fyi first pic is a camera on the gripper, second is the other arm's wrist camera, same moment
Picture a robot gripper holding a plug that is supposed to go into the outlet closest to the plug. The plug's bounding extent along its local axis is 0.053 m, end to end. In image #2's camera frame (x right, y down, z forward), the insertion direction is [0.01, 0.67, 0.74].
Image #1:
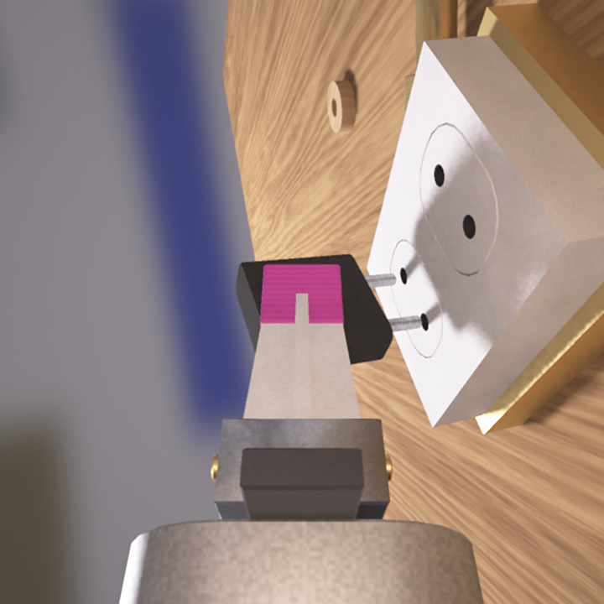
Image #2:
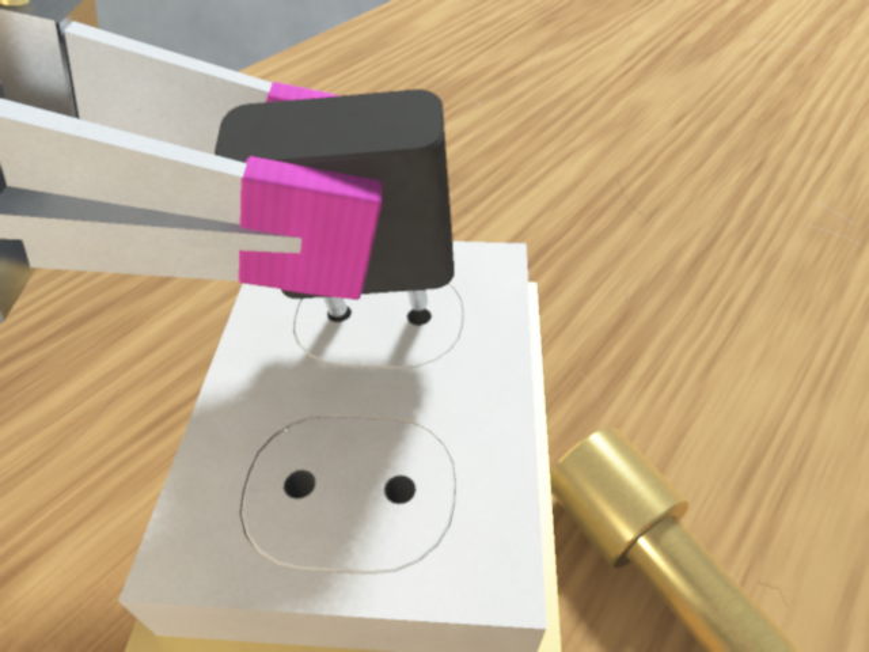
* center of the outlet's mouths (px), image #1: (413, 298)
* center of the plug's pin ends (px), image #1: (405, 299)
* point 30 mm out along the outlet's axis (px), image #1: (326, 314)
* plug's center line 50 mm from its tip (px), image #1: (261, 317)
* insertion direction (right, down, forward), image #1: [0.97, -0.18, 0.18]
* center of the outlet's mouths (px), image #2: (379, 314)
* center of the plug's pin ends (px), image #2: (378, 306)
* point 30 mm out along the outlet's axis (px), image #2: (367, 211)
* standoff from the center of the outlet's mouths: 2.7 mm
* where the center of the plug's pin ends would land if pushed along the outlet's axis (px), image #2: (379, 314)
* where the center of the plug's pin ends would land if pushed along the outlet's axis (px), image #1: (413, 298)

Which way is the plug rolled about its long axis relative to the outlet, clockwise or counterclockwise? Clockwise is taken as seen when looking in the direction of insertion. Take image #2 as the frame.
counterclockwise

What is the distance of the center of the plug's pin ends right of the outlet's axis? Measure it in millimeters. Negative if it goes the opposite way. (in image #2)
0.1

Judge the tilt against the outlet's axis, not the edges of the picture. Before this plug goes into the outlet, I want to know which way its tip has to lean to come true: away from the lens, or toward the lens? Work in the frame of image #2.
Toward the lens

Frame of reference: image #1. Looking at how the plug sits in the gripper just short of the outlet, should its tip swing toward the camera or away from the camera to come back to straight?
Its tip should swing 11.0° toward the camera.

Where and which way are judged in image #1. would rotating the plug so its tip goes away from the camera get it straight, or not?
no
